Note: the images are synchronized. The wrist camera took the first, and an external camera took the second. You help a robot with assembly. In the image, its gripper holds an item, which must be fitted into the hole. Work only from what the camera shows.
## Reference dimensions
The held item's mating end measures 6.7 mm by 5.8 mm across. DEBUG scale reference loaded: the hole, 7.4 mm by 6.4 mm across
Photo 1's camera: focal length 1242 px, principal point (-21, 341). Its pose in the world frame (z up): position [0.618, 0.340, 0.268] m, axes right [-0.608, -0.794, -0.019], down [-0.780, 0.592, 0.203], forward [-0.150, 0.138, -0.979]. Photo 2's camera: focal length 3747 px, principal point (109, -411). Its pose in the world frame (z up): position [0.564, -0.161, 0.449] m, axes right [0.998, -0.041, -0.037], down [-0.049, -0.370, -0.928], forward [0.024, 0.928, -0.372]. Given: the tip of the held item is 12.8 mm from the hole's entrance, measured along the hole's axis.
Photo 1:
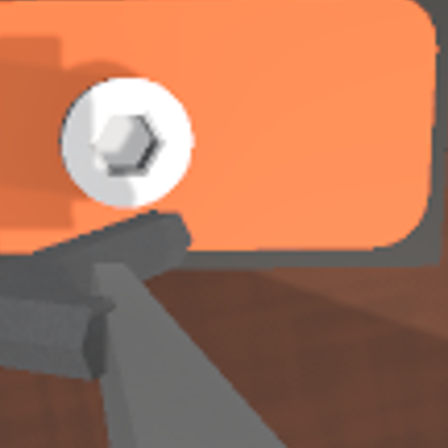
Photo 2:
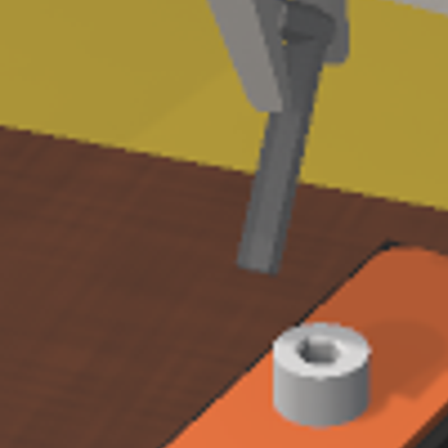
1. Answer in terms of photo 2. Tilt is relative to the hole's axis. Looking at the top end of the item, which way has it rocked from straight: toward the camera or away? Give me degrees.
Away from the camera, 31°
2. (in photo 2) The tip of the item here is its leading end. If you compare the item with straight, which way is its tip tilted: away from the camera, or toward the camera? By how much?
Toward the camera, 31 degrees
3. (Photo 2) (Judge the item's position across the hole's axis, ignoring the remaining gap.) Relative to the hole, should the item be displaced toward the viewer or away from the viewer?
Toward the viewer
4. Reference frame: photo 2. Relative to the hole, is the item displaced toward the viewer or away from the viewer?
Away from the viewer
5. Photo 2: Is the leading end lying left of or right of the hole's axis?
left
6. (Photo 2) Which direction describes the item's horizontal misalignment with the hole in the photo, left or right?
Left
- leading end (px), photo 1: (166, 237)
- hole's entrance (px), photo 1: (127, 143)
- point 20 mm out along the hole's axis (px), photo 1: (146, 152)
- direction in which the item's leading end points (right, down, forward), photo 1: [0.56, -0.24, 0.79]
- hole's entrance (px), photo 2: (320, 350)
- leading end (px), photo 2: (256, 271)
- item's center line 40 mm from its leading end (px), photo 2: (311, 17)
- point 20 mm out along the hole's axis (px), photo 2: (318, 238)
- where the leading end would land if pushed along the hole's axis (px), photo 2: (258, 342)
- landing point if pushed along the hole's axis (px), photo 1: (152, 223)
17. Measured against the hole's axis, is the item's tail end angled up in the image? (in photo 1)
no
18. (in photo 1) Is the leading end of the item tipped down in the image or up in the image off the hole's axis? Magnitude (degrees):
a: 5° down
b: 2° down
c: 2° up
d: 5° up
d
